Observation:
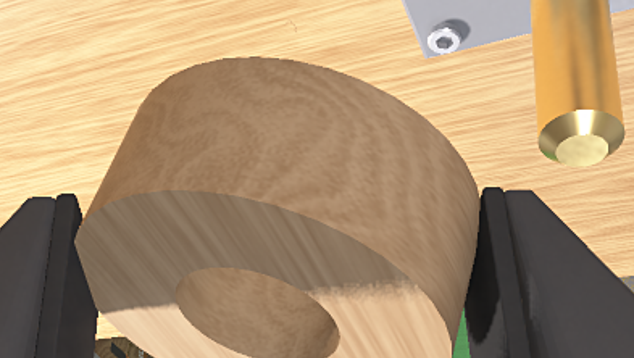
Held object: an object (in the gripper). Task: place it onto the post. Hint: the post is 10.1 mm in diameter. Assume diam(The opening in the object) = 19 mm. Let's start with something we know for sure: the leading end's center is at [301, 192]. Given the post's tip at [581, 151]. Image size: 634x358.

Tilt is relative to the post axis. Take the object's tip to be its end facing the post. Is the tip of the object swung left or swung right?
It's swung right.
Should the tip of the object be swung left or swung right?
It should be swung left.
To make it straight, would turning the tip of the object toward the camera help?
Yes
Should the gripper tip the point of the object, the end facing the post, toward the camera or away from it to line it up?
Toward the camera
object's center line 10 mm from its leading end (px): [277, 258]
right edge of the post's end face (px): [608, 150]
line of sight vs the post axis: 50 degrees
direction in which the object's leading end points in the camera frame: [0.29, -0.82, 0.50]
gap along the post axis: 7.9 mm
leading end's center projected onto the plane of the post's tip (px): [306, 142]
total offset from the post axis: 33.3 mm
